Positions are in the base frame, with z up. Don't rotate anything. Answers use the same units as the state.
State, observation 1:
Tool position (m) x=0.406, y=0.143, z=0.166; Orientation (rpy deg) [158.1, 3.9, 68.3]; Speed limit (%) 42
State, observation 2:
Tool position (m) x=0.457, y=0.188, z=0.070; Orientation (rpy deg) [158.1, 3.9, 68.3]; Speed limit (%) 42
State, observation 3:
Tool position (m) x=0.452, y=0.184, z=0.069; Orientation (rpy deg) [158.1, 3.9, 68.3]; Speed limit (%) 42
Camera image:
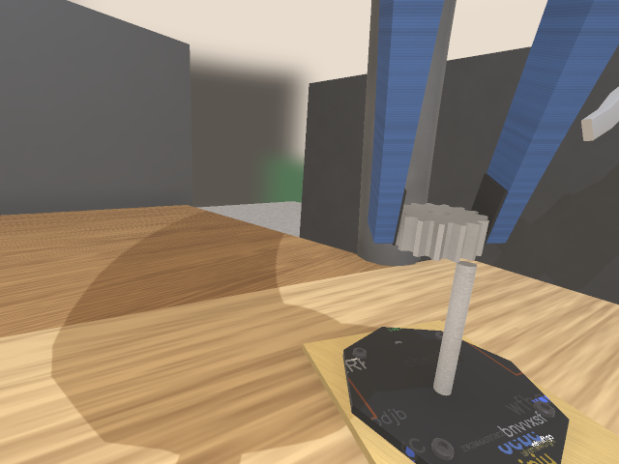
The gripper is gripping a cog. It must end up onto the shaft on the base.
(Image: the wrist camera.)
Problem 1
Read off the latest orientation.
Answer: [158.1, 3.9, 68.3]

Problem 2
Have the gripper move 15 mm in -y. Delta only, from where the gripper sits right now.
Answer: x=0.000, y=-0.015, z=0.000

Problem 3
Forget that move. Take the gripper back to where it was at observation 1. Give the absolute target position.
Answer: x=0.406, y=0.143, z=0.166
